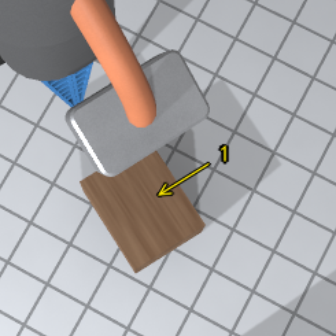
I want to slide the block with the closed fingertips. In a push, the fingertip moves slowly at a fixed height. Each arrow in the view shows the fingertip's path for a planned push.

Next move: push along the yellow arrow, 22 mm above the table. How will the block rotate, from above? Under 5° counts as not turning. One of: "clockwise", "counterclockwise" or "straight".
straight
